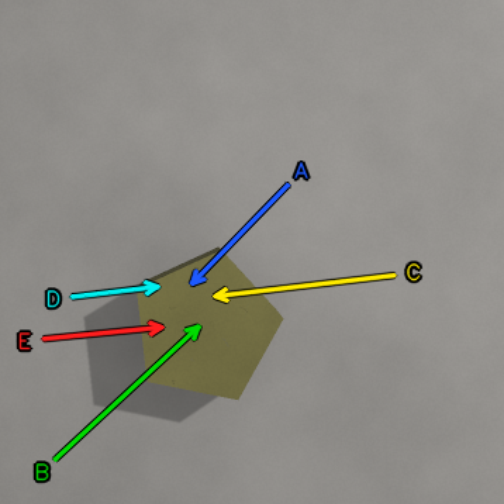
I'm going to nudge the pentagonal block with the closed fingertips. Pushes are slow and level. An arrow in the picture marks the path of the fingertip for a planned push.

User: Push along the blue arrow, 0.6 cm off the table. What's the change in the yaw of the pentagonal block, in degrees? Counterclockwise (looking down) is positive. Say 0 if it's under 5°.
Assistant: 31
